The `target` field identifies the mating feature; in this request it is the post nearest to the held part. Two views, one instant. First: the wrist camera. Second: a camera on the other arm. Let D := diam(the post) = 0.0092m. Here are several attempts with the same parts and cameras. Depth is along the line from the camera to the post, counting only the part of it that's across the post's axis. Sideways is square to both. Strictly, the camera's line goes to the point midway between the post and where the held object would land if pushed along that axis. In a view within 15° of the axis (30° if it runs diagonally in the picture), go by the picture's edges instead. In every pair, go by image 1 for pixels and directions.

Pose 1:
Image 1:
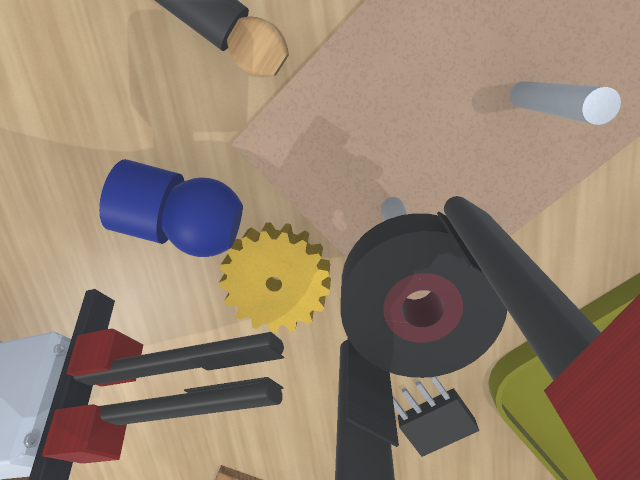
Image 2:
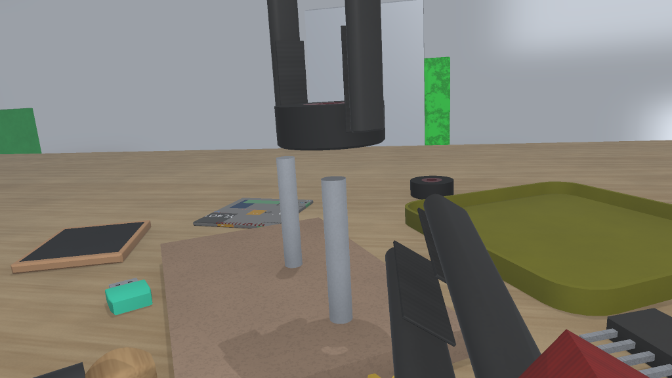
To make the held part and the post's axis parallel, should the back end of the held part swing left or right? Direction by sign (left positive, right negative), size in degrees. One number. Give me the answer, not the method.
0
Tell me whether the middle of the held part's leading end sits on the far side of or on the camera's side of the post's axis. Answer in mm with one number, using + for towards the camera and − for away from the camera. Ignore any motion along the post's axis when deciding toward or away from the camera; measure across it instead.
0.0
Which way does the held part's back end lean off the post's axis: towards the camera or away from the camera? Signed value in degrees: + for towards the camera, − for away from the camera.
0
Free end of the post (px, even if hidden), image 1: (409, 263)

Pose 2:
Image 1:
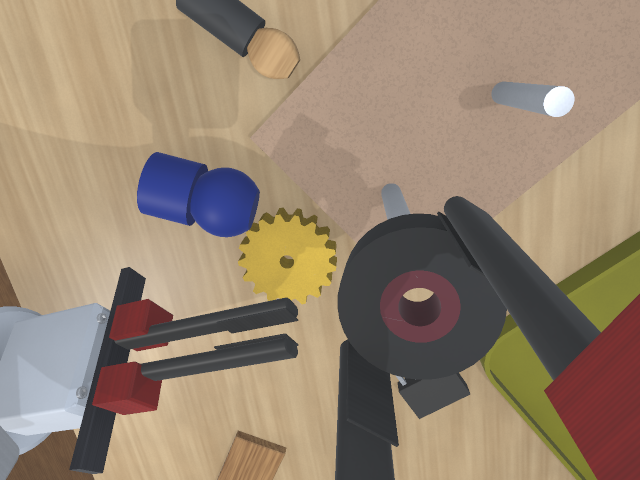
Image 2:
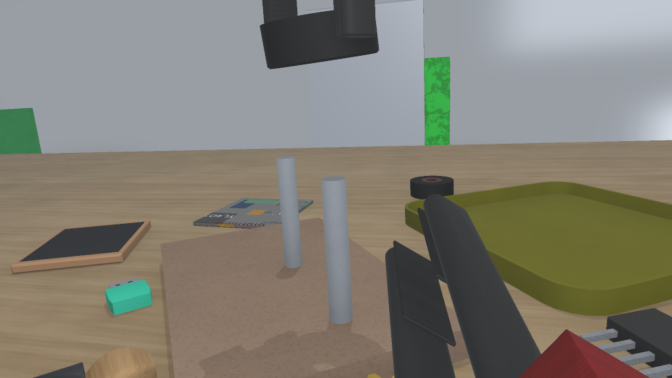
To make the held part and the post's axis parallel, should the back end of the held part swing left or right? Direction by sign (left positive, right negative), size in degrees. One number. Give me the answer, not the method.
-4
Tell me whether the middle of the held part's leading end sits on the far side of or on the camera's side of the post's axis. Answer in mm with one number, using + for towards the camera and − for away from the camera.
1.1
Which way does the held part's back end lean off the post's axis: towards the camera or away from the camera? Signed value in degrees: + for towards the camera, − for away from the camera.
5
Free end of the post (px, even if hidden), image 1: (404, 233)

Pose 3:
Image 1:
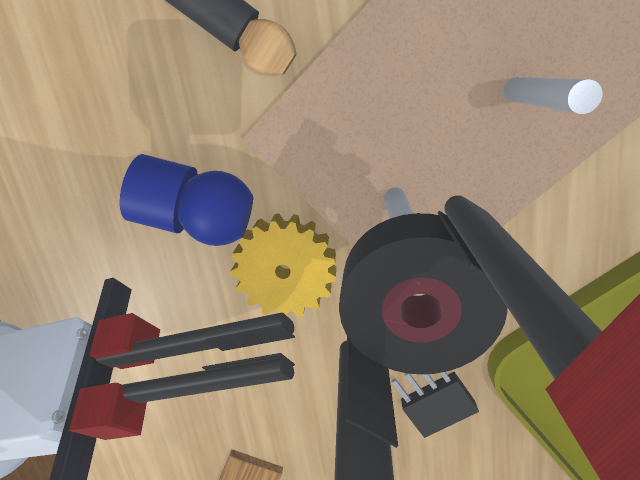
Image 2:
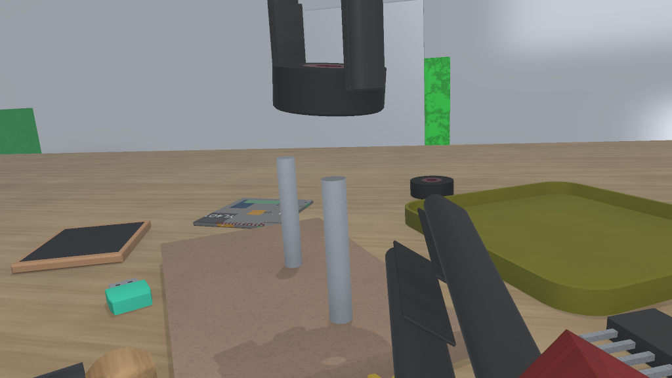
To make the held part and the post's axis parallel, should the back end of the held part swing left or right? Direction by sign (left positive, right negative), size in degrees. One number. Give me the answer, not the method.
-6
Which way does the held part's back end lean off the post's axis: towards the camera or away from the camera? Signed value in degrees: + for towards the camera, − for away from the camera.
-5
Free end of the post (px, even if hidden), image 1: (411, 243)

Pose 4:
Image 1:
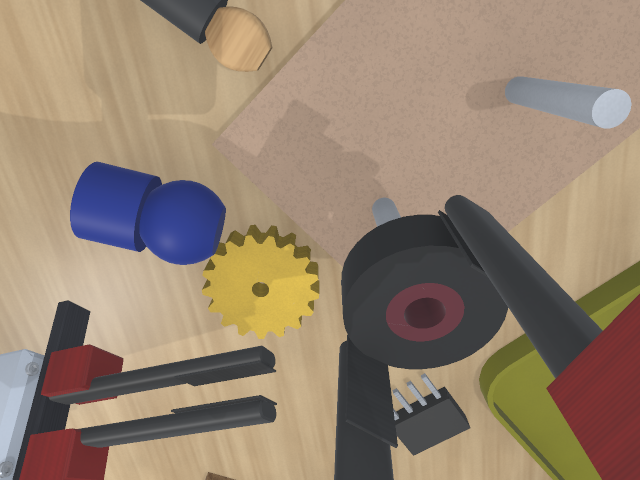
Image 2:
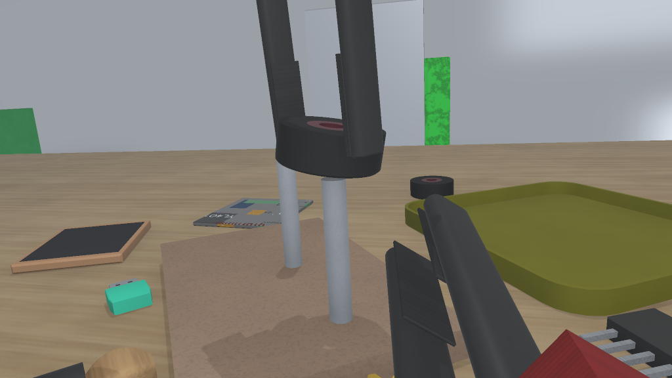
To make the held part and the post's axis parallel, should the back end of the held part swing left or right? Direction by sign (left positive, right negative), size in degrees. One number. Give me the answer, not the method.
-4
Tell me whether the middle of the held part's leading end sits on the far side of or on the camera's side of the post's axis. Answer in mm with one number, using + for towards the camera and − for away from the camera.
1.7
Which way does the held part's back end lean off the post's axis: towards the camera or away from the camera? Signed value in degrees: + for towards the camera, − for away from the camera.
-10
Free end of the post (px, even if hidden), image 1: (409, 274)

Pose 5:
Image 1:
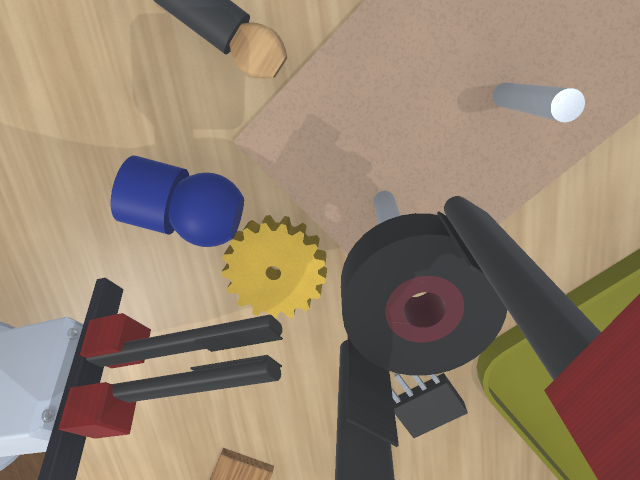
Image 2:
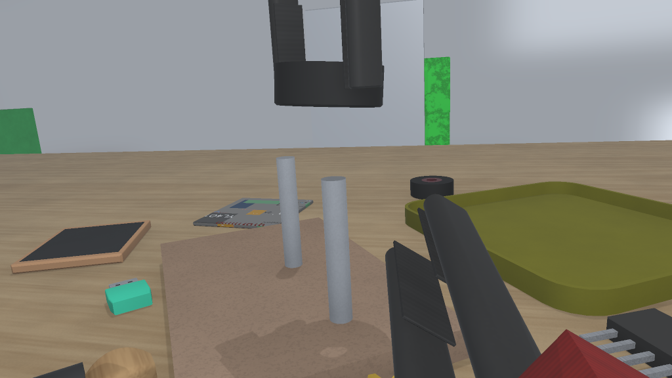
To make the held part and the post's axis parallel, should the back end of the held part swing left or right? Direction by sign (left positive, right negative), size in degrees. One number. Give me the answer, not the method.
2
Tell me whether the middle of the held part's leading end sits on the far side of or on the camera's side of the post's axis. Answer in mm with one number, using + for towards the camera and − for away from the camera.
0.5
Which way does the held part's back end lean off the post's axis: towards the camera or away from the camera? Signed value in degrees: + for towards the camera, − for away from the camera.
-4
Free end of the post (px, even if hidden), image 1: (396, 248)

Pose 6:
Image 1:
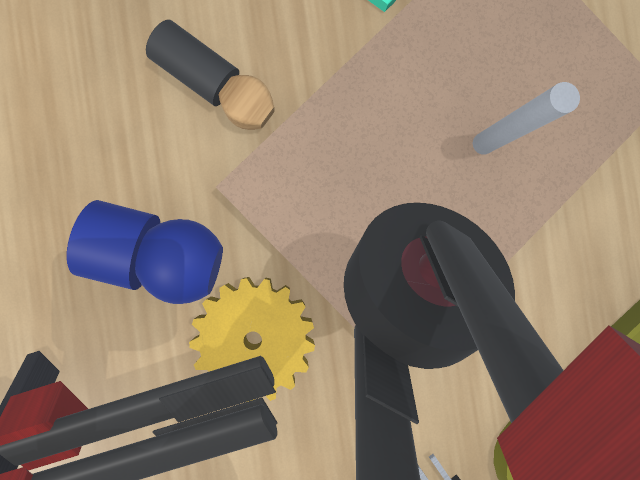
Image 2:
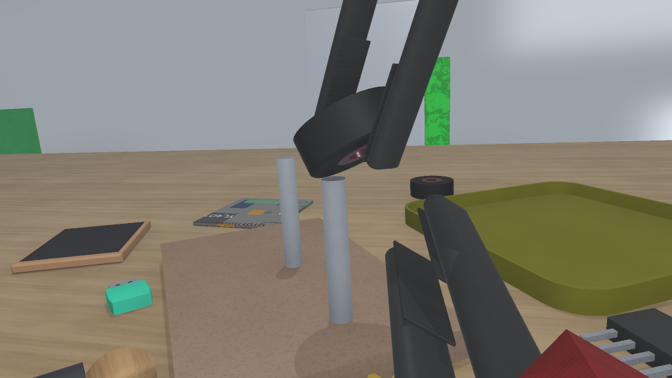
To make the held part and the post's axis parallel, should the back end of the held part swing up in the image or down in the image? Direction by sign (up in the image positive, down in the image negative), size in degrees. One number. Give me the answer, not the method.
-31
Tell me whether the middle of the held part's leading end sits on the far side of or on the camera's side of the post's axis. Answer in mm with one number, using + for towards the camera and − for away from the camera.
1.2
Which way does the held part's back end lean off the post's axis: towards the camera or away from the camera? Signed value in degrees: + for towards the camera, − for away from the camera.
-6
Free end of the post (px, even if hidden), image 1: (414, 248)
